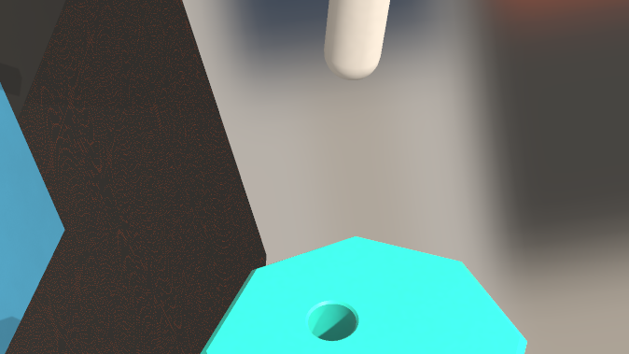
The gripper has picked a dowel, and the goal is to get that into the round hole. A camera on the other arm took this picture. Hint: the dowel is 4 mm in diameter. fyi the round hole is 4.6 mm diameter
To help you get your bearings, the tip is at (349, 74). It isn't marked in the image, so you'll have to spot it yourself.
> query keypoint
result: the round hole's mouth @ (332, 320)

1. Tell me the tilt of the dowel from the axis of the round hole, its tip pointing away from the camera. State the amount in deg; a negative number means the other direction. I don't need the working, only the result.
4
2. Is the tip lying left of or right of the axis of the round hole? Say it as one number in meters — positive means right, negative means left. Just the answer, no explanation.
0.0017
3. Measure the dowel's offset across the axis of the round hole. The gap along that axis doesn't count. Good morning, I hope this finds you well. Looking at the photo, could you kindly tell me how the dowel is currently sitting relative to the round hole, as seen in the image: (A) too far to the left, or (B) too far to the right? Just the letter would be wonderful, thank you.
B
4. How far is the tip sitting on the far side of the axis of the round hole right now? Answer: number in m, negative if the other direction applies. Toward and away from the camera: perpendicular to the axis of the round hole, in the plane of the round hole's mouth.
0.0003
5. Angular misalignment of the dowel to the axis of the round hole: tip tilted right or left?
Left
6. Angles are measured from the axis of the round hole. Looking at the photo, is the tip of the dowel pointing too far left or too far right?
It's pointing too far left.
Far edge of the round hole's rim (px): (332, 302)
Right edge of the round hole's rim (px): (356, 319)
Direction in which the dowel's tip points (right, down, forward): [-0.13, 0.68, 0.72]
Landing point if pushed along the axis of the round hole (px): (349, 317)
